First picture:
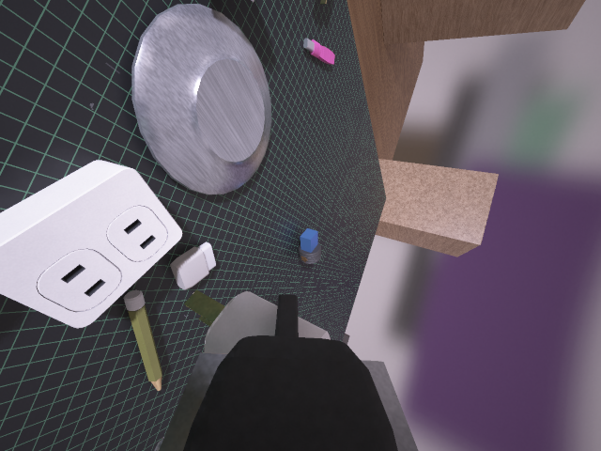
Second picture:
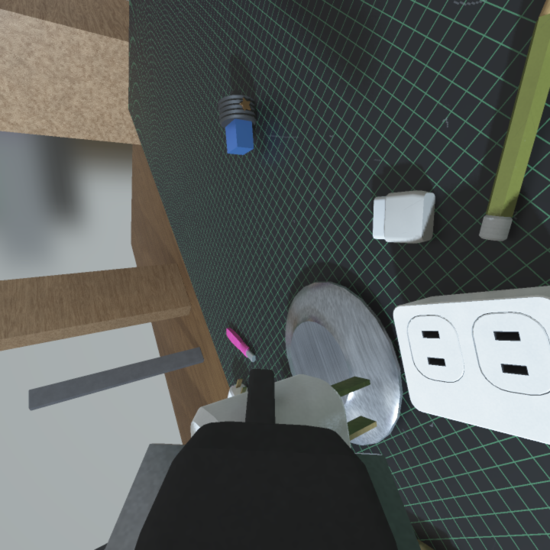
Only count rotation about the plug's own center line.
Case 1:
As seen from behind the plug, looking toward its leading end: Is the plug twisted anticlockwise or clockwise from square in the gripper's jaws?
anticlockwise
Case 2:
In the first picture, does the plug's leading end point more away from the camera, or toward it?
away
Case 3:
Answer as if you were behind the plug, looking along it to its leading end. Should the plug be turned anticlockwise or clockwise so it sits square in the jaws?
clockwise
